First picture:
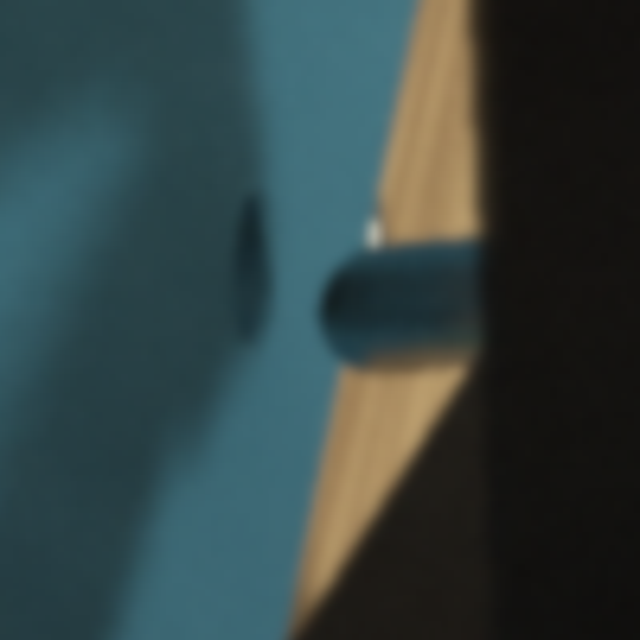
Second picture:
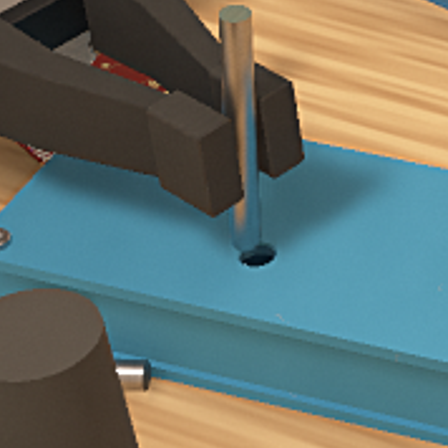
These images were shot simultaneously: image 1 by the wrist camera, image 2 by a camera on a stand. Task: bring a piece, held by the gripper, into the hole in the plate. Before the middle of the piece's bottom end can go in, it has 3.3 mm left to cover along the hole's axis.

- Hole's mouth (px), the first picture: [255, 270]
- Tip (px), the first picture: [320, 315]
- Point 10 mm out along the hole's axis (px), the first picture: [441, 264]
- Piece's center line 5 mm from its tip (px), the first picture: [413, 306]
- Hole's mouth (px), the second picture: [257, 254]
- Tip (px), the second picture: [246, 248]
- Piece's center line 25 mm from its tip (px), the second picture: [241, 156]
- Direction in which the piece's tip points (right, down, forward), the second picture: [-0.06, 0.87, 0.50]
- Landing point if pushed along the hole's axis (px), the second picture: [247, 260]
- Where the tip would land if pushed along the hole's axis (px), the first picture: [259, 317]
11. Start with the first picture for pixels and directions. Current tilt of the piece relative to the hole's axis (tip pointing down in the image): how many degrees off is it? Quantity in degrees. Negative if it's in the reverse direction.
4
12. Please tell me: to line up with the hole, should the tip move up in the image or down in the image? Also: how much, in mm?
2.5 mm up
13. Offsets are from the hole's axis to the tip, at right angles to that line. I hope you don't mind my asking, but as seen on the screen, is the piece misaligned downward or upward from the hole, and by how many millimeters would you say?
Downward, 2.5 mm
